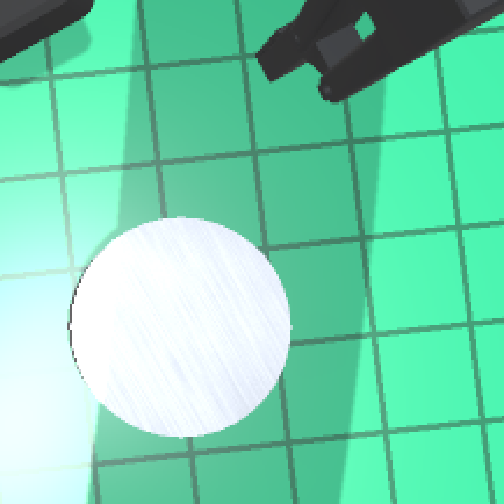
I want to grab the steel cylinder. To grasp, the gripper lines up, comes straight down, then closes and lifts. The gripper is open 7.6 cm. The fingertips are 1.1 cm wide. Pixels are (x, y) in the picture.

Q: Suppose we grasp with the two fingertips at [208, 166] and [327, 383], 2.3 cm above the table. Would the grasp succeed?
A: No
